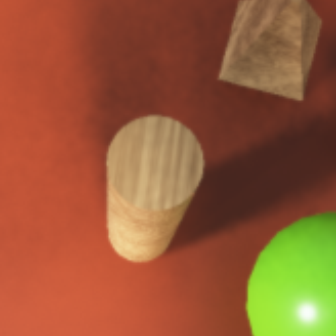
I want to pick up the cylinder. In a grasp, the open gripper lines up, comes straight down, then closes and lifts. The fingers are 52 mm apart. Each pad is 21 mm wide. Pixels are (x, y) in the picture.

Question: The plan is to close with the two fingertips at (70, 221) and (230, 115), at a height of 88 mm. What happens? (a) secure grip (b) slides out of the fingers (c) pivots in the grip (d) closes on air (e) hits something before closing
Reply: a
